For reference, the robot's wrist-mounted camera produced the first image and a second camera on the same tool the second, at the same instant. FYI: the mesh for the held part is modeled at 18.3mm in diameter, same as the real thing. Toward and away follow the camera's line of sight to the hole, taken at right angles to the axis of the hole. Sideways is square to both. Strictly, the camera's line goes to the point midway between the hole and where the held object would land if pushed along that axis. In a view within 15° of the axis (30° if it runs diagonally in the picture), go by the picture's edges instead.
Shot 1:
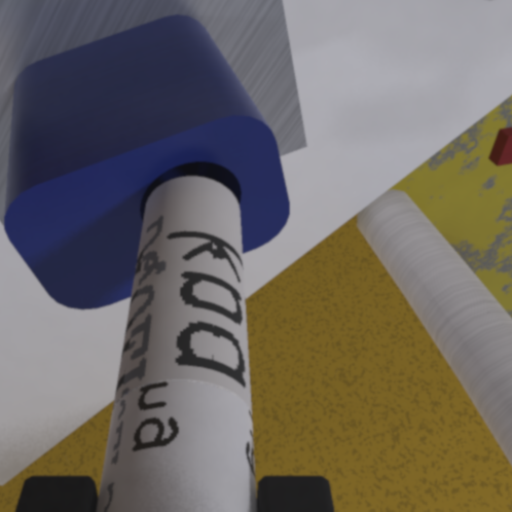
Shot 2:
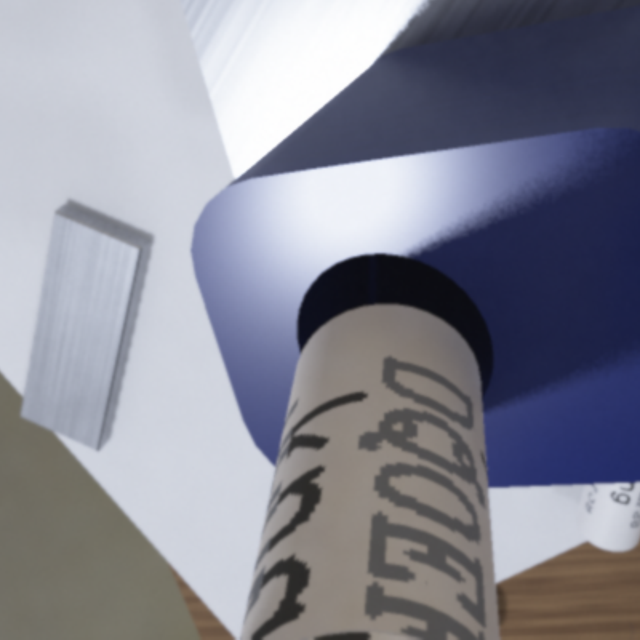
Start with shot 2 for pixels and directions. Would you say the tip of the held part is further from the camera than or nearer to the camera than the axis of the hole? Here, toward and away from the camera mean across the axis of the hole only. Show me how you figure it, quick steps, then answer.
Shot 2: tip at (387, 383), hole at (392, 346)
Shot 1: tip at (192, 212), hole at (191, 203)
Let g be the gap along the axis, d the offset away from shot 2's camera, and s the offset to the right in shot 2
s ≈ 1.4 mm
In shot 2 it looks 3.3 mm out along the axis: 0.57 g + 0.82 d - 0.01 s = 3.3
In shot 1 it looks 1.6 mm out along the axis: 0.68 g - 0.57 d - 0.47 s = 1.6
Solving: g = 4.2 mm, d = 1.1 mm
So: Further
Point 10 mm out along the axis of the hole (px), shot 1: (204, 238)
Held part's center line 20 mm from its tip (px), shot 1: (188, 294)
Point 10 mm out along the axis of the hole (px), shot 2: (361, 399)
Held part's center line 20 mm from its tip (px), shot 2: (378, 520)
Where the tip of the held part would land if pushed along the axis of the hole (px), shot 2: (400, 361)
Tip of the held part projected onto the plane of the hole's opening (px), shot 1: (187, 198)
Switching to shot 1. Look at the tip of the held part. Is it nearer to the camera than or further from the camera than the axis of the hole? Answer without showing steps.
Nearer
